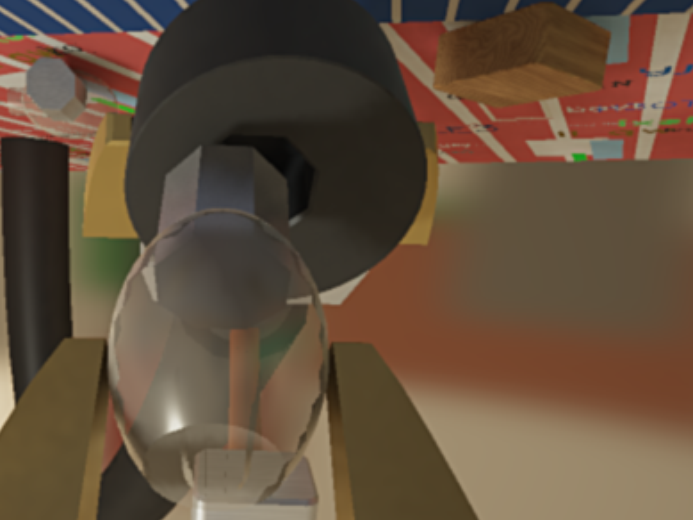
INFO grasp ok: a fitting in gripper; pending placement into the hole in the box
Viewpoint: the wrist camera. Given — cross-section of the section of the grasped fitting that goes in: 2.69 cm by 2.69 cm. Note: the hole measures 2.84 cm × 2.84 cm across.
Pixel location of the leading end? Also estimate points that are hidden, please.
(226, 193)
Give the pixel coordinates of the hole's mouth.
(254, 190)
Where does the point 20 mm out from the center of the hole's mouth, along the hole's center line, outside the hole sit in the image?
(256, 248)
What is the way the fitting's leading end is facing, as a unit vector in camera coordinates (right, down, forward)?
[0.02, -0.82, 0.58]
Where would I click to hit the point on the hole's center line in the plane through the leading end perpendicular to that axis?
(254, 208)
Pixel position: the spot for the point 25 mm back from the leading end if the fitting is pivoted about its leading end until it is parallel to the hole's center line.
(225, 272)
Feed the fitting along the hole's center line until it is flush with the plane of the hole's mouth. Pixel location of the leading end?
(226, 175)
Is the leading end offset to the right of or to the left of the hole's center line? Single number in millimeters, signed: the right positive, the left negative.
-7
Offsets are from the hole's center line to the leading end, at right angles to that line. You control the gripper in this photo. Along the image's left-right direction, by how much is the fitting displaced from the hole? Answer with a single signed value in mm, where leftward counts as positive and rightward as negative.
+7 mm
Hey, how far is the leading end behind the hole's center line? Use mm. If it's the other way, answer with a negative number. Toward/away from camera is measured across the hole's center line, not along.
-5
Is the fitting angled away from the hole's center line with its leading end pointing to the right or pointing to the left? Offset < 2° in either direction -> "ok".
ok
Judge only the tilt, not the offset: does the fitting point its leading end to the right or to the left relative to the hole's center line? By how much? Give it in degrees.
1° right
